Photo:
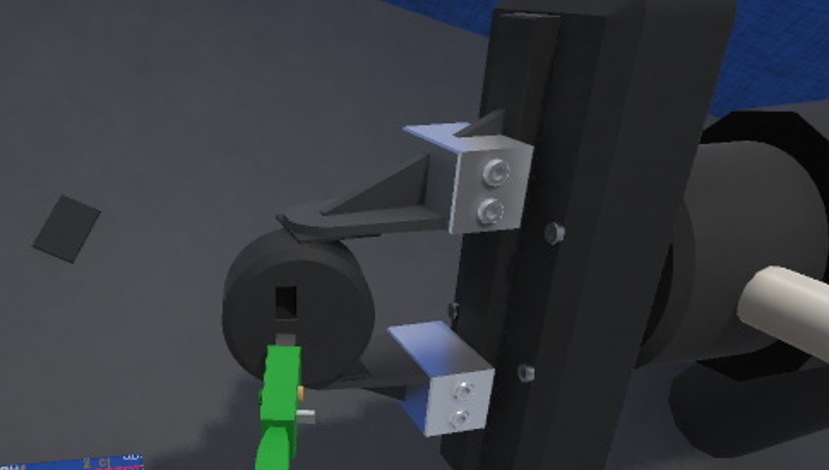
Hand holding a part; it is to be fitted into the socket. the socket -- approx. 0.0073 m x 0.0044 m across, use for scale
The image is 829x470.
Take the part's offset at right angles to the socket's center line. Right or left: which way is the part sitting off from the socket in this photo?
left
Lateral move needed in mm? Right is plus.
1.1 mm
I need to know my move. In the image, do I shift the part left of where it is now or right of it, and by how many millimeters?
Right of it, 1.1 mm
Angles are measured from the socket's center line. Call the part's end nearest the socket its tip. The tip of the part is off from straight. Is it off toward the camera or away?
toward
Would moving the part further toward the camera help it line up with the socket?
Yes
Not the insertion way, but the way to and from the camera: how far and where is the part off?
6.8 mm too far from the camera
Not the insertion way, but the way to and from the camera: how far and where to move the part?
6.8 mm closer to the camera
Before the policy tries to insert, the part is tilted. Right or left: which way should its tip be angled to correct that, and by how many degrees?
Left, 8 degrees
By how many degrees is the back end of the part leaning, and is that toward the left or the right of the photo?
8°, toward the left.
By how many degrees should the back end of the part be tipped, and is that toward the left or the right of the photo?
8°, toward the right.
